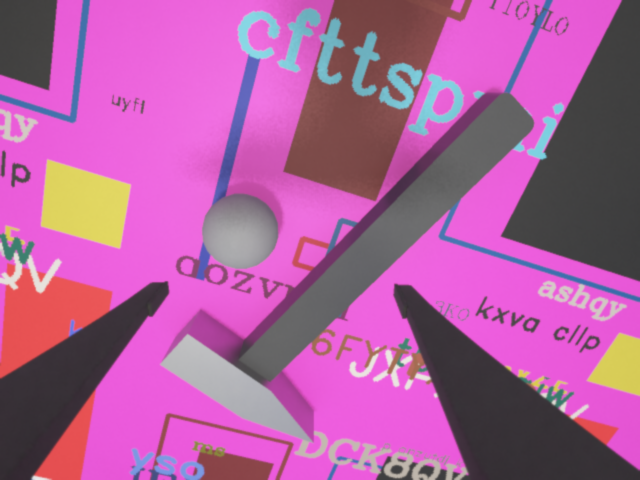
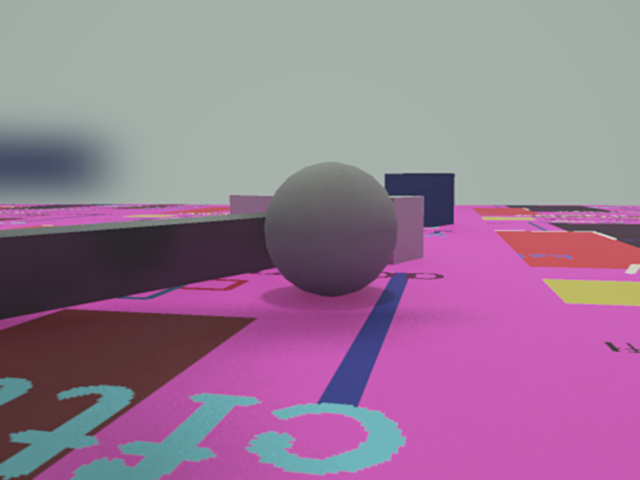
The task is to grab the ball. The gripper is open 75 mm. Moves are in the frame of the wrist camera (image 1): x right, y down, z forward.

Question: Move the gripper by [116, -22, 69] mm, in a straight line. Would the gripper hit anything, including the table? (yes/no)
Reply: no

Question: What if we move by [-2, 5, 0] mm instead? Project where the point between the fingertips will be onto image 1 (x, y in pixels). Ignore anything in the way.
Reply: [275, 302]

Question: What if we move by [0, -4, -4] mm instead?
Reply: [280, 277]
